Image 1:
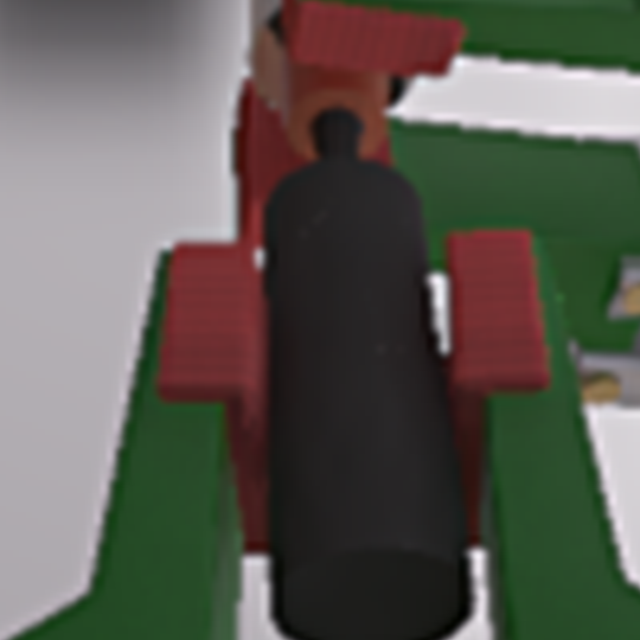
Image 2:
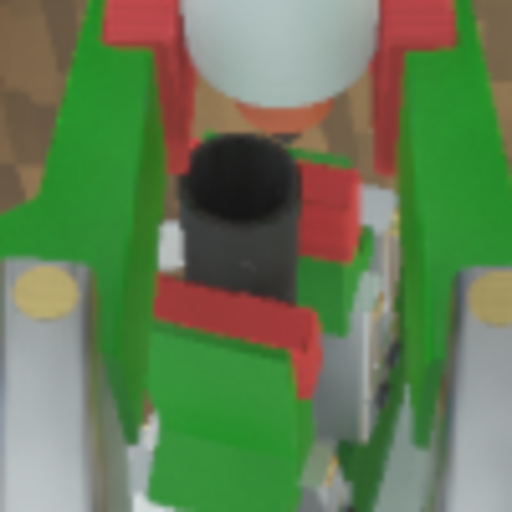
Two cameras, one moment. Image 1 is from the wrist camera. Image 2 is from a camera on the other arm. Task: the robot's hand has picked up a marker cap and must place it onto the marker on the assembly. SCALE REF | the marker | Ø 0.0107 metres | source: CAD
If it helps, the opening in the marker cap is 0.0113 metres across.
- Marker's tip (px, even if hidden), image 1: (337, 171)
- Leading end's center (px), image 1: (342, 215)
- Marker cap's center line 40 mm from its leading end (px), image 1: (371, 584)
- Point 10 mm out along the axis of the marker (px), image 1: (340, 244)
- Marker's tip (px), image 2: (286, 130)
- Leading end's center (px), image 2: (239, 179)
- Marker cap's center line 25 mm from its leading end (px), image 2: (241, 279)
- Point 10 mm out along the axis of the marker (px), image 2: (288, 178)
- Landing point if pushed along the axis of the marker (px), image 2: (233, 122)
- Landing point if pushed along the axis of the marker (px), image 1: (339, 127)
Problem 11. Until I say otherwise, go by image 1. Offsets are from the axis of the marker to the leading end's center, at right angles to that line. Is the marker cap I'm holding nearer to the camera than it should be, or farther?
It's nearer than it should be.
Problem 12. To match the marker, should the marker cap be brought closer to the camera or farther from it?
Farther
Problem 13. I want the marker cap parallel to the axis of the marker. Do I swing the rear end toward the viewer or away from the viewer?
Away
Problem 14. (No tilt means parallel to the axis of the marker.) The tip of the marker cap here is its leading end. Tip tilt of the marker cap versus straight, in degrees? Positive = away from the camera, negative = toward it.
+2°
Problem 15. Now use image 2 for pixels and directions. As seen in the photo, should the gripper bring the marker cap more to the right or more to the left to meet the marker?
It should bring it more to the right.
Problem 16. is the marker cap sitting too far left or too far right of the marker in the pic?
too far left
